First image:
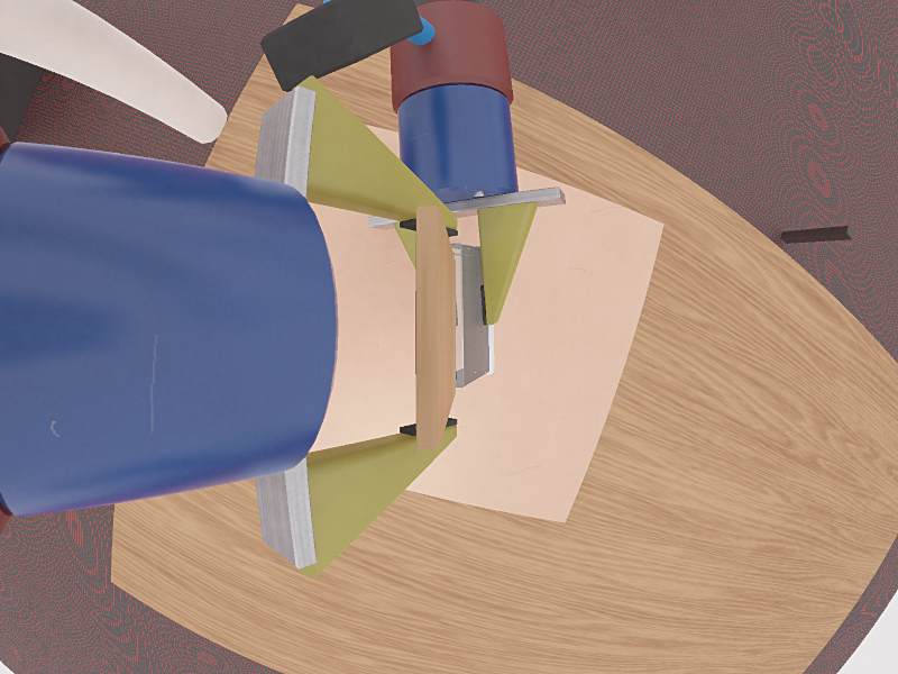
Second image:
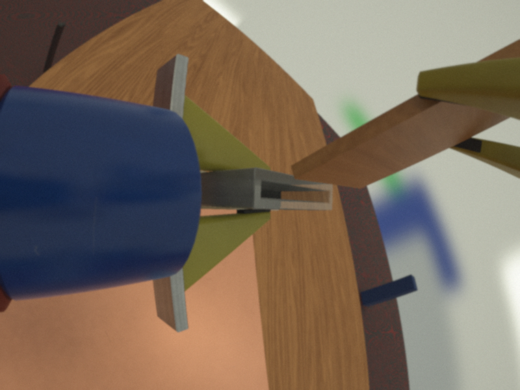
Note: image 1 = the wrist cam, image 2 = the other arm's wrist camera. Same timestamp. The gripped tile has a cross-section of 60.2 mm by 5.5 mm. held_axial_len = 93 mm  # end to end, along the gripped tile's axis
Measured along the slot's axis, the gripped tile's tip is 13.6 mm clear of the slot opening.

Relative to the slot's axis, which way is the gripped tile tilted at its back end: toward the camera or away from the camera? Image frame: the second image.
Toward

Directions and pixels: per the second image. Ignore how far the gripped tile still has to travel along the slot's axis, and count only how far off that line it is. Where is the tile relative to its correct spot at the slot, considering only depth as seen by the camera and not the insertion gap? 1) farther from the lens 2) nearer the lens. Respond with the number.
1

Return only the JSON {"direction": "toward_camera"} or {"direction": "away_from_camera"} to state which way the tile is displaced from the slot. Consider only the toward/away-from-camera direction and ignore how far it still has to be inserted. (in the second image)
{"direction": "away_from_camera"}

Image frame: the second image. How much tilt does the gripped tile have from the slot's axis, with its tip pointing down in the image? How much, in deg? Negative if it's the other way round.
21

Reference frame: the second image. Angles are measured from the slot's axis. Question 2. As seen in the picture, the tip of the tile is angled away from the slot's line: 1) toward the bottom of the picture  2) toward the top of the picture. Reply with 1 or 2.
1

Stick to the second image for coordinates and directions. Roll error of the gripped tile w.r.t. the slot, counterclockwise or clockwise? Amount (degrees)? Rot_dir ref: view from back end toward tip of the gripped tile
0°
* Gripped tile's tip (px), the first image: (449, 327)
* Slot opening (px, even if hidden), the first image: (447, 316)
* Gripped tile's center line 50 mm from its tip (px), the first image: (440, 327)
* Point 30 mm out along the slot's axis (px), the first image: (418, 321)
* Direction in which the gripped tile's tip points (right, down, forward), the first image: [0.04, -0.02, 1.00]
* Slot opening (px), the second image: (303, 193)
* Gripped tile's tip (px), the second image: (332, 179)
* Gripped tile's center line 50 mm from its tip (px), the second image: (430, 131)
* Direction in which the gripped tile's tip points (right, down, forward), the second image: [-0.67, 0.36, 0.65]
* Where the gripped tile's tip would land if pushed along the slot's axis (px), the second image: (307, 180)
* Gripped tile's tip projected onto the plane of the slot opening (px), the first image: (461, 324)
